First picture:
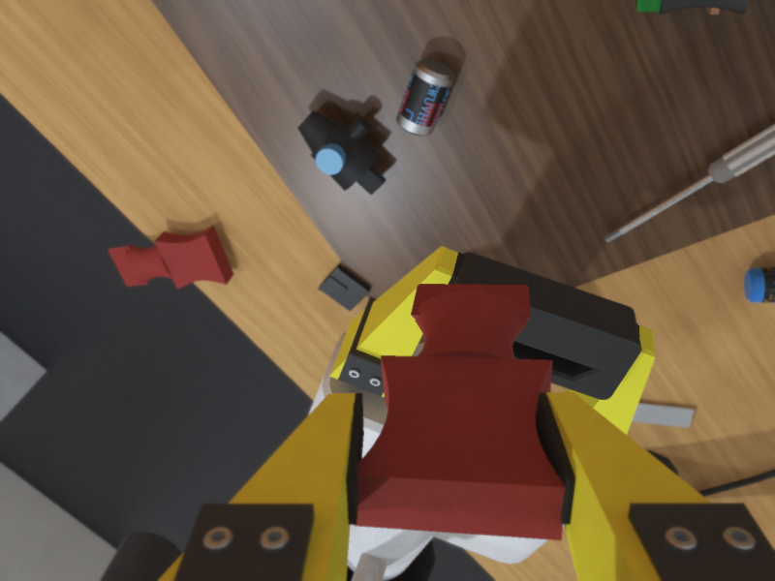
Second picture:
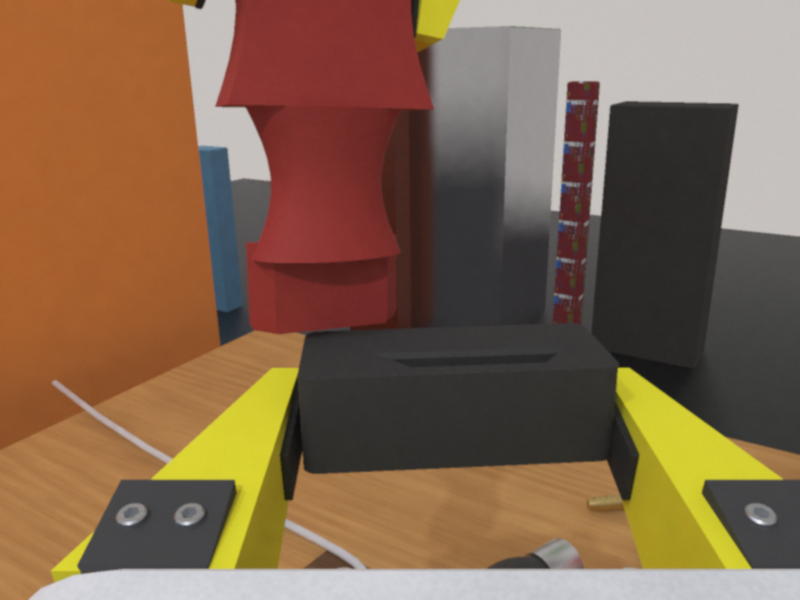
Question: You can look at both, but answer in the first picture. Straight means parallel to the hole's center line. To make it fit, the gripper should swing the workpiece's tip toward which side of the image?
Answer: Right
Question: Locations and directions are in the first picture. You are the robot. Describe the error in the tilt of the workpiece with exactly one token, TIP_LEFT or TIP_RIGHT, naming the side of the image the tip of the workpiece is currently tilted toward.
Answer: TIP_LEFT
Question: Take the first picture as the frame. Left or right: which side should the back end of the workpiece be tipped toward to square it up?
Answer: Left
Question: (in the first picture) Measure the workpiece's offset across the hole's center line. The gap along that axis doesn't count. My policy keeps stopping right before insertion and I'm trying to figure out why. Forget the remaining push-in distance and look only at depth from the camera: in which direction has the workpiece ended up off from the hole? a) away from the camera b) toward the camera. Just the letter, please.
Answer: b
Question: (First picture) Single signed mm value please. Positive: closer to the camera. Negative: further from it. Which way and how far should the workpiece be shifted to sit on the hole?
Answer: -25
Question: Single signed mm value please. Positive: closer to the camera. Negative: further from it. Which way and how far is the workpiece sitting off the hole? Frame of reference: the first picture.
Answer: 25
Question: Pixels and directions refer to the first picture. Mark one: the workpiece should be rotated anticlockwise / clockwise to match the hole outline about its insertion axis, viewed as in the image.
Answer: clockwise
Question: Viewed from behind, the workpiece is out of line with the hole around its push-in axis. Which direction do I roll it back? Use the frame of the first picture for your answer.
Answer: Clockwise
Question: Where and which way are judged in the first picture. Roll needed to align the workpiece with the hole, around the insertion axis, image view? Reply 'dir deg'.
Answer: cw 20
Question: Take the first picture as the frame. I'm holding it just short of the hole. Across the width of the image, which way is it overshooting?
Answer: To the left.
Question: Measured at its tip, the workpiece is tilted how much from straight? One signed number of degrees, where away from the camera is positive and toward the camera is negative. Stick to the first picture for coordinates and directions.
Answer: +3°
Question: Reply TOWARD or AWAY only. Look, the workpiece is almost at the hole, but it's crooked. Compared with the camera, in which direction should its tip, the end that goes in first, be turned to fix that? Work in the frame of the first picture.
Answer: TOWARD
